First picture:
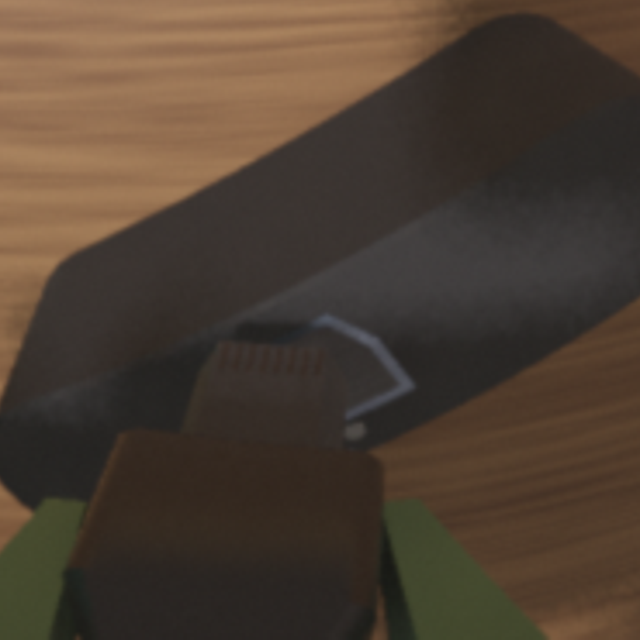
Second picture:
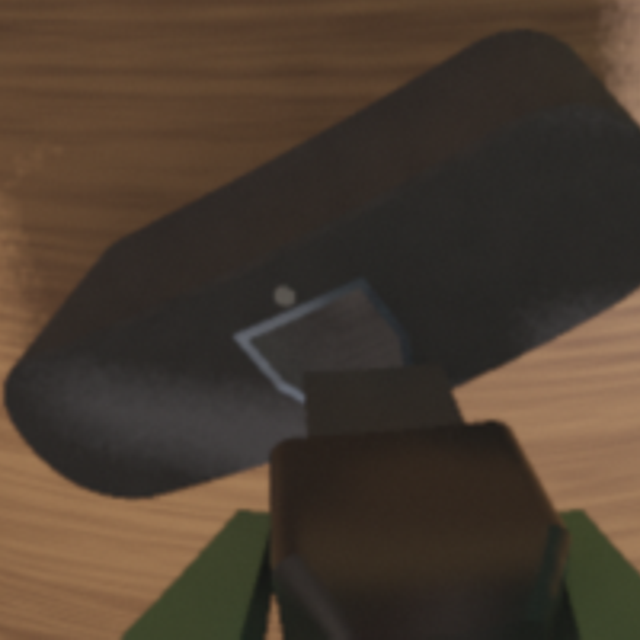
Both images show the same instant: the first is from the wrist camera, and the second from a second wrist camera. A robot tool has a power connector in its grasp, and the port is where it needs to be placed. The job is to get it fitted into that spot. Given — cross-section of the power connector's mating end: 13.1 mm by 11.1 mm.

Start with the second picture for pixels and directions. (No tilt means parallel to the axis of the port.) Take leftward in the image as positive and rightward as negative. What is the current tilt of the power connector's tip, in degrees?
9°
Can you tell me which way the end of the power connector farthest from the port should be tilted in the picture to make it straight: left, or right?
Left
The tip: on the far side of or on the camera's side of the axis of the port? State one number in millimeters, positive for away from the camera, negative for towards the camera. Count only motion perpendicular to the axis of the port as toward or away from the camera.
3
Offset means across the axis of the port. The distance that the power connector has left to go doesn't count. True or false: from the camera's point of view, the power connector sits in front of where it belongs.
False
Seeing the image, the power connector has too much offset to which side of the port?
The right
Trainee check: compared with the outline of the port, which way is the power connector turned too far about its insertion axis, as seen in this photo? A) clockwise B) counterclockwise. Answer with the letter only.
A
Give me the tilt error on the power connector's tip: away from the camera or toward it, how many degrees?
Away from the camera, 6°
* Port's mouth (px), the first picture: (312, 381)
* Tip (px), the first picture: (273, 385)
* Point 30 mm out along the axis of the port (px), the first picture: (346, 625)
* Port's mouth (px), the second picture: (334, 354)
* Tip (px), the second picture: (372, 411)
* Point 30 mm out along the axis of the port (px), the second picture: (298, 582)
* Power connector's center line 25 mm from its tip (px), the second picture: (418, 591)
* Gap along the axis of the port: 5 mm
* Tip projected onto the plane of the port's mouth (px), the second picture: (374, 382)
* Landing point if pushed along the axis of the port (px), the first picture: (271, 354)
